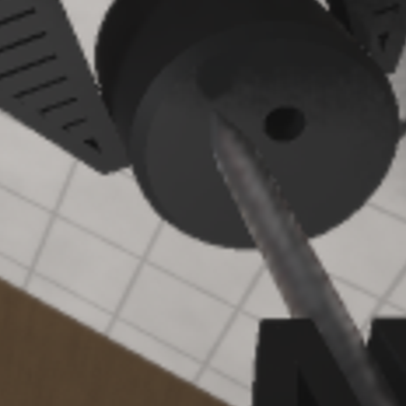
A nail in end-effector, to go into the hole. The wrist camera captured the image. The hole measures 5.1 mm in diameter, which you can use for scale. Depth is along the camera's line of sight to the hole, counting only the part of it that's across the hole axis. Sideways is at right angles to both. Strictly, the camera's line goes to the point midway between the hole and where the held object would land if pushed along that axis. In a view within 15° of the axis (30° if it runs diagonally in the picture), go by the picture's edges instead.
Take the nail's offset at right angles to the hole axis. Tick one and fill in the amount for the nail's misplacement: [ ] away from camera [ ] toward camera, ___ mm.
Toward camera, 8 mm

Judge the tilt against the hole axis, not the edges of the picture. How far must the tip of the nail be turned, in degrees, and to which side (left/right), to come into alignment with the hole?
2 degrees, left

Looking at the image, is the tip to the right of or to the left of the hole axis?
left
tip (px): (213, 112)
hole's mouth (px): (284, 124)
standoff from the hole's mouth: 2 mm
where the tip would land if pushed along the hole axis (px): (208, 103)
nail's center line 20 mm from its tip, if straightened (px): (287, 239)
